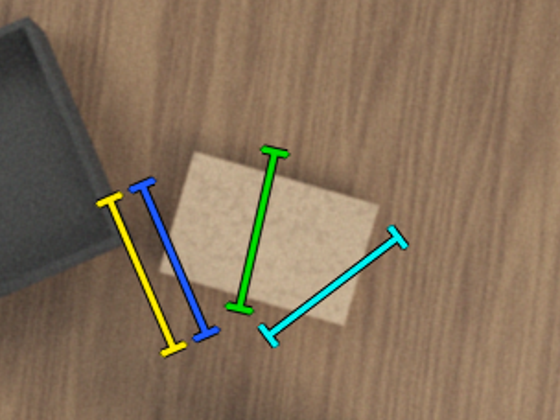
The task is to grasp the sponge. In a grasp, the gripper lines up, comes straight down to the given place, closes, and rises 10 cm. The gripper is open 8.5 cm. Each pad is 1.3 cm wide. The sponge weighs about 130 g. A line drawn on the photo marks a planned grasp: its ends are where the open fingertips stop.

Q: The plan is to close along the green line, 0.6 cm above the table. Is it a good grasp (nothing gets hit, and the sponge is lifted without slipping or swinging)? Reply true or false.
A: true
